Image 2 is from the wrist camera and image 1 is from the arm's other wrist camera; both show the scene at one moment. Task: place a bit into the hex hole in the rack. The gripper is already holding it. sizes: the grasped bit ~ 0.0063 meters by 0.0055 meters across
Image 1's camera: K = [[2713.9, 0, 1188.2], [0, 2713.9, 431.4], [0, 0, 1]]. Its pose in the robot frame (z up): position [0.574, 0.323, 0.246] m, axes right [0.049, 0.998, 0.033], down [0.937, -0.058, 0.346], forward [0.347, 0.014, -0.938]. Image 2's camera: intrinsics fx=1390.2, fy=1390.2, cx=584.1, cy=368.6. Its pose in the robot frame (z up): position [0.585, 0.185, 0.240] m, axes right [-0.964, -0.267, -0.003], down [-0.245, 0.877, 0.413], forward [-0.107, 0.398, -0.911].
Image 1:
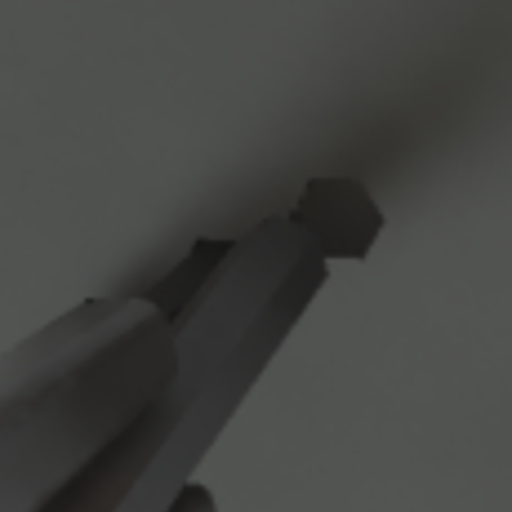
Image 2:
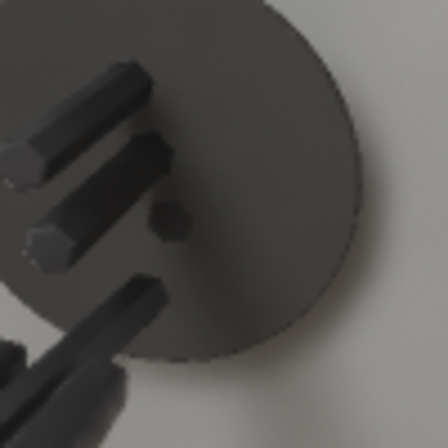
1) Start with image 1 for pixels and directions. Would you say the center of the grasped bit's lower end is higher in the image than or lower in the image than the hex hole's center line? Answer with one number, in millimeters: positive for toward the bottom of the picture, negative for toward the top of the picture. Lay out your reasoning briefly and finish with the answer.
Leading end at (285, 255), hex hole at (337, 218)
Gap along the axis ≈ 20.9 mm
Pushed straight in, it lands at (362, 176)
Its miss has a component of 42.3 px toward the top of the picture
Scale that way ≈ 12.93 px/mm
Offset = 42.3 / 12.93 = 3.3 mm
So: -3.3
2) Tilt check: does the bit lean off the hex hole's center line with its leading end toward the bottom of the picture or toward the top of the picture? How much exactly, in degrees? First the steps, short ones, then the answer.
Leading end at (285, 255)
30 mm back along its center line: (146, 443)
If it were straight, that would be at (139, 404)
The difference has a component of 39.9 px toward the bottom of the picture
At about 16.44 px/mm, that's 39.9 / 16.44 = 2.4 mm
Its back end leans asin(2.4 / 30) = 5° that way, so its leading end points toward the top of the picture
So: up, 5 degrees
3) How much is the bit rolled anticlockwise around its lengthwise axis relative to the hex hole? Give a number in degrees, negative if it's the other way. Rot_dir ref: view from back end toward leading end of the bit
-22
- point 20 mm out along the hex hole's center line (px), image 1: (261, 298)
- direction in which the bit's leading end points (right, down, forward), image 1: [-0.03, -0.42, 0.91]
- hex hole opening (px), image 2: (170, 221)
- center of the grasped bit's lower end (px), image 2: (147, 293)
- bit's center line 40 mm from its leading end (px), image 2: (9, 420)
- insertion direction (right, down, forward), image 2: [0.00, -0.41, 0.91]
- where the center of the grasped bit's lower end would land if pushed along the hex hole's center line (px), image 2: (189, 242)
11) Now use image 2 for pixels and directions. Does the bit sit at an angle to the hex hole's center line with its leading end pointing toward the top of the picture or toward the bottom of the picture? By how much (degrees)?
down, 1 degree
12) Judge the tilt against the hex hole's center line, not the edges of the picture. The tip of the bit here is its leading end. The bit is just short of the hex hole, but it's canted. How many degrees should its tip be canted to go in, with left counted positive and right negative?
+4°
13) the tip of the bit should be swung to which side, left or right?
left
